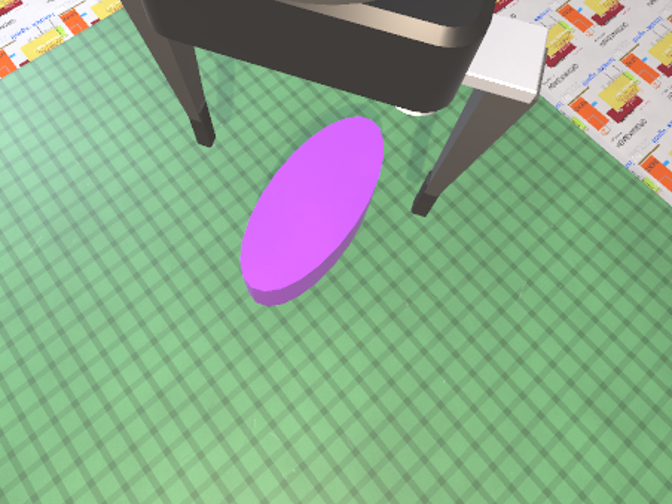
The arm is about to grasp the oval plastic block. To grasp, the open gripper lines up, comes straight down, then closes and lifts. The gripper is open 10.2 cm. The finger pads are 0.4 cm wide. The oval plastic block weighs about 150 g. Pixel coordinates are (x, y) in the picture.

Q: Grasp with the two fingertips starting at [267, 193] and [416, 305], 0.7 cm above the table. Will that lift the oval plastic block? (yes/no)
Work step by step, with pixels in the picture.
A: Way in: clear.
The fingers overlap it by 3.1 cm from their tips.
Width at the pads: 4.9 cm
Once gripped, the pads press on it about 5° from head-on.
Weight: about 150 g
Center of mass: [314, 210], 0.5 cm horizontally from the middle of where it's gripped
The pads can hold that.
Answer: yes
